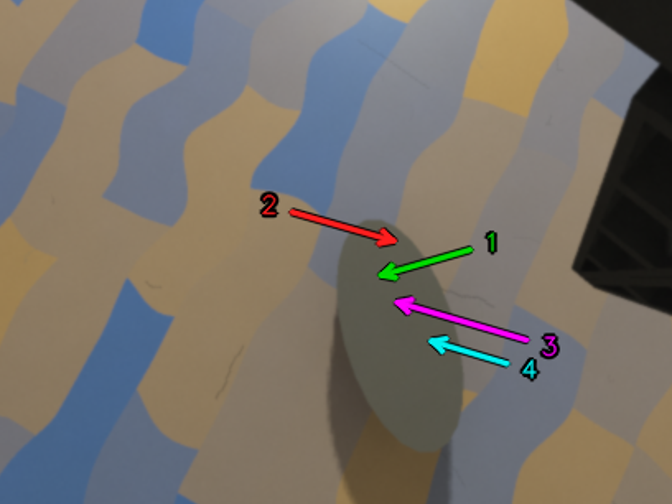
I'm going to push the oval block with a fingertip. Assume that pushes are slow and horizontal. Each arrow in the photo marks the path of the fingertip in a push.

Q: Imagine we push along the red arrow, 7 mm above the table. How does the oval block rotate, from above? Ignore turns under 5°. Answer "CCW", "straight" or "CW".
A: CW
